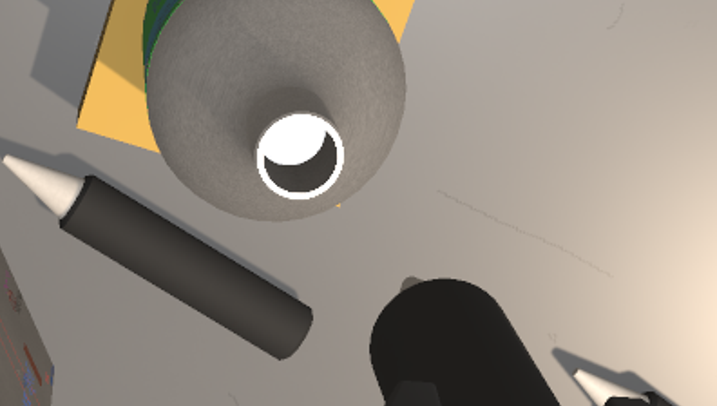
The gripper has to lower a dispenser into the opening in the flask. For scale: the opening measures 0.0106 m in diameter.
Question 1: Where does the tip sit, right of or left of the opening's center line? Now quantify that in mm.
right, 3.5 mm
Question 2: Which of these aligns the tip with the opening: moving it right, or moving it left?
left
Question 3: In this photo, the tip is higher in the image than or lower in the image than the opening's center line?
higher
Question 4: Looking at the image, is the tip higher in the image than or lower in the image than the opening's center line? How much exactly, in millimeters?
higher, 6.3 mm
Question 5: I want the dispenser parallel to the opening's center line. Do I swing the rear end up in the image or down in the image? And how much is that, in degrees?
0°
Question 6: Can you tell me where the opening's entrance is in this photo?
[300, 157]
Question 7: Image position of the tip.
[411, 285]
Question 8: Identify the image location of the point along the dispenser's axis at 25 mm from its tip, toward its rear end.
[454, 376]
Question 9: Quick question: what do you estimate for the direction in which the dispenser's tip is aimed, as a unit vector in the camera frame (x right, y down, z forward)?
[0.00, -0.37, 0.93]
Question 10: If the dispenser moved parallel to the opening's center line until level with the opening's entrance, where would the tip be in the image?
[327, 113]
